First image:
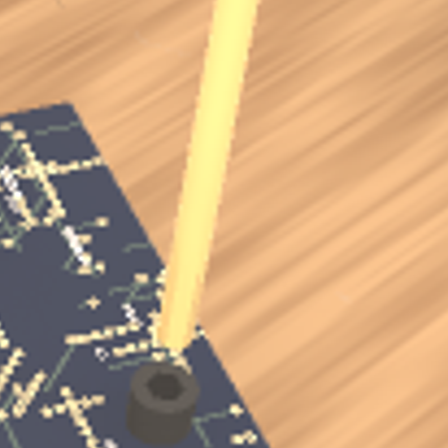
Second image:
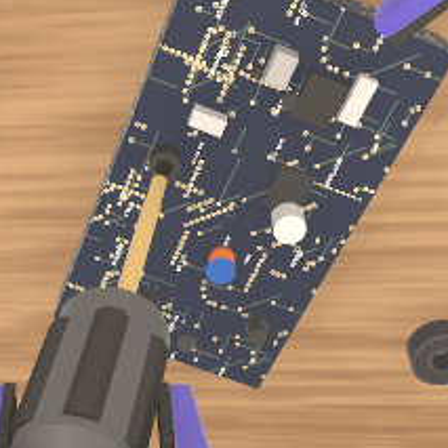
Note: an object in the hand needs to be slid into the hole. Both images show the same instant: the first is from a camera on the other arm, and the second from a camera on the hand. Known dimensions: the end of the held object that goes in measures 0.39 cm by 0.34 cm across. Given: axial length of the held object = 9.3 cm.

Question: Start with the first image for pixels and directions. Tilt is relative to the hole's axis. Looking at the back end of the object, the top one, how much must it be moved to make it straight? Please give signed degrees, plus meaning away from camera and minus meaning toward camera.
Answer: -8°
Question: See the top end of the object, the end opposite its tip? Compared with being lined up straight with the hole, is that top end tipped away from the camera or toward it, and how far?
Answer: Away from the camera, 8 degrees.
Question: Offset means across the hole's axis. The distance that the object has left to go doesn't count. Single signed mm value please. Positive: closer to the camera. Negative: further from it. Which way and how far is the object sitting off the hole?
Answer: -1.2
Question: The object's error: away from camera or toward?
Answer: Away from the camera.
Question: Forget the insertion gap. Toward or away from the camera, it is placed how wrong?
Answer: Too far away from the camera
